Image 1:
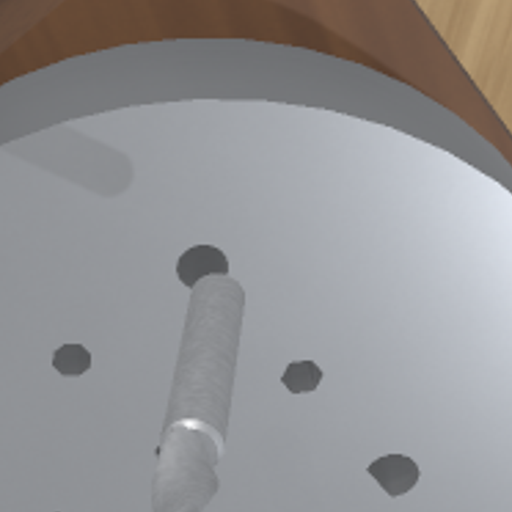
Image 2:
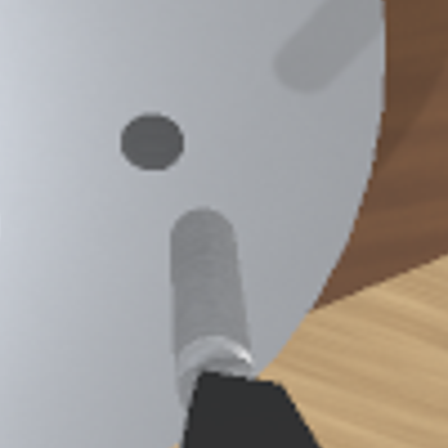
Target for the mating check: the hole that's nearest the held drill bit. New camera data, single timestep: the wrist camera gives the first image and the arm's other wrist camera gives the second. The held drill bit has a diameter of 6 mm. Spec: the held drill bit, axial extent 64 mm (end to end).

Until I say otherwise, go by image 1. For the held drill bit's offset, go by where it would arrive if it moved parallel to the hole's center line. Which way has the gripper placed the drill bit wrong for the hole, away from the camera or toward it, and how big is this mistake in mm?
Toward the camera, 5.3 mm.

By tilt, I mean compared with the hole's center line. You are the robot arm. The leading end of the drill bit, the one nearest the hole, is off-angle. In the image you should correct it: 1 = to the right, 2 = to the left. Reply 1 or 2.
2

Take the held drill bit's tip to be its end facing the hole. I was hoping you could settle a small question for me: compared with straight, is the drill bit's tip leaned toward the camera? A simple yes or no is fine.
No

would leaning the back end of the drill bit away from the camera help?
yes

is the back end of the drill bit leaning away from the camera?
no

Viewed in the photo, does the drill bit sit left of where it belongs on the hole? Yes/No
No
